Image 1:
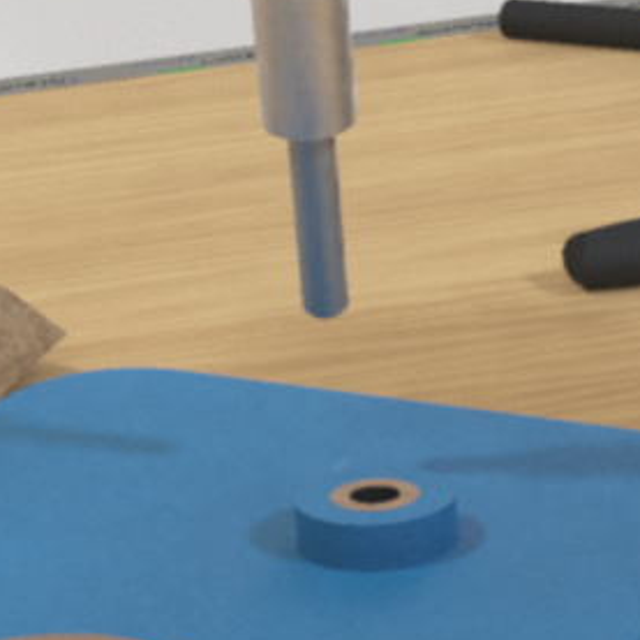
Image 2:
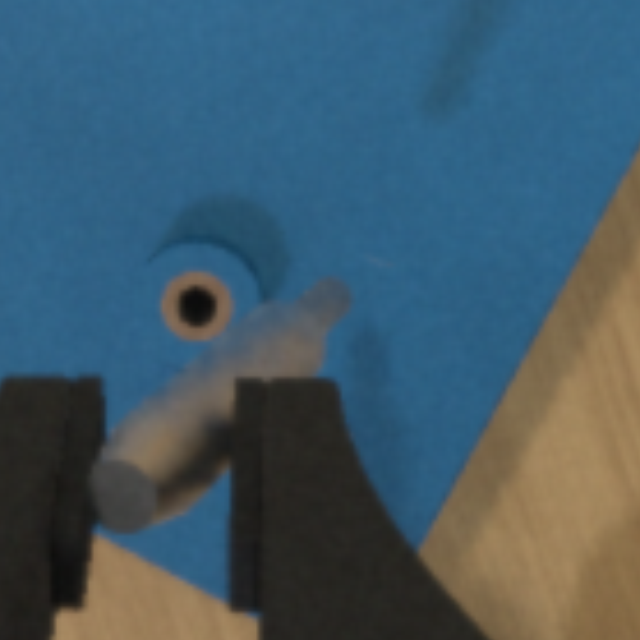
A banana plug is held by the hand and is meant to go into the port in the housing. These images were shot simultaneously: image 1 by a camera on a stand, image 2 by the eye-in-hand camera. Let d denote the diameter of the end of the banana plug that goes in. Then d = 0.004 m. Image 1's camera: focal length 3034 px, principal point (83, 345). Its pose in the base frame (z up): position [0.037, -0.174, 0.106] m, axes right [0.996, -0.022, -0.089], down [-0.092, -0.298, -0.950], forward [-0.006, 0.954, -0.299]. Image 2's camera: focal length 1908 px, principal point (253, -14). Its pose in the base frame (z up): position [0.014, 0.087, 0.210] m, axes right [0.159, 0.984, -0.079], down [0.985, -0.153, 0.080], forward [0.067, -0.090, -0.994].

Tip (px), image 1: (326, 310)
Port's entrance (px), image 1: (375, 495)
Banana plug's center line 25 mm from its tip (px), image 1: (303, 41)
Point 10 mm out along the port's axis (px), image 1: (367, 378)
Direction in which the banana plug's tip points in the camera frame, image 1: [0.11, 0.86, 0.49]
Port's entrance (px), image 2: (196, 306)
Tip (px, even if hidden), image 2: (333, 296)
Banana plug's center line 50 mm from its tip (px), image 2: (158, 462)
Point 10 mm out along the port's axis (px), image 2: (185, 331)
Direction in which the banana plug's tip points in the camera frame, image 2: [0.29, -0.08, 0.95]
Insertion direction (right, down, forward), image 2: [0.08, -0.08, 0.99]
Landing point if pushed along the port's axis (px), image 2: (337, 269)
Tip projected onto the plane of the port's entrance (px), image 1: (334, 437)

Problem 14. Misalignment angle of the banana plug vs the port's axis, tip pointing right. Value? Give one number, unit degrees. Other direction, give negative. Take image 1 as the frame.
1

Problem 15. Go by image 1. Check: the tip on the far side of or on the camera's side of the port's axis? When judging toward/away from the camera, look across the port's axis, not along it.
Far side

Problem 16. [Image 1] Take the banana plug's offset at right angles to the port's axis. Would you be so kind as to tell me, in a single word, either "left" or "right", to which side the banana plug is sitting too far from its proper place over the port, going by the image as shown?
left

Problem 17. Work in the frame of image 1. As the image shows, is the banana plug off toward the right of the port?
No

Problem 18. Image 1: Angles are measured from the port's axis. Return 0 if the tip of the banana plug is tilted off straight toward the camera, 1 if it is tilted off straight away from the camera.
1

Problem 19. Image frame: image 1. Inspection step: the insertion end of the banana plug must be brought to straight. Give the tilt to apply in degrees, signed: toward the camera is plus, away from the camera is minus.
12°
